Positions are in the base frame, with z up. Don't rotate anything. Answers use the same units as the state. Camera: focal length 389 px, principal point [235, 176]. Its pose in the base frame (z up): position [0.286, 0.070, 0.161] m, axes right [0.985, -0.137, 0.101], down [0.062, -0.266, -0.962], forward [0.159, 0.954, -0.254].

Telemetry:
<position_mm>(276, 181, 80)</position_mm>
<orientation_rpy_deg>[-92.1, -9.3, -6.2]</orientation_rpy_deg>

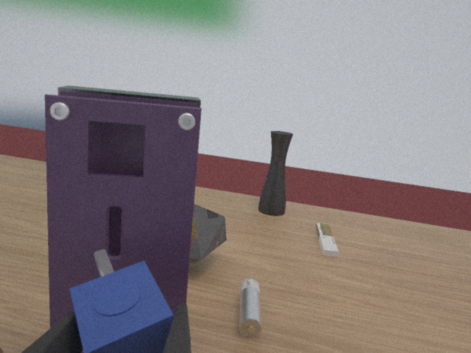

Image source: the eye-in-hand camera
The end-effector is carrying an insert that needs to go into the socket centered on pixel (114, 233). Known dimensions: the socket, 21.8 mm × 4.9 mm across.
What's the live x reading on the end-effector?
276 mm
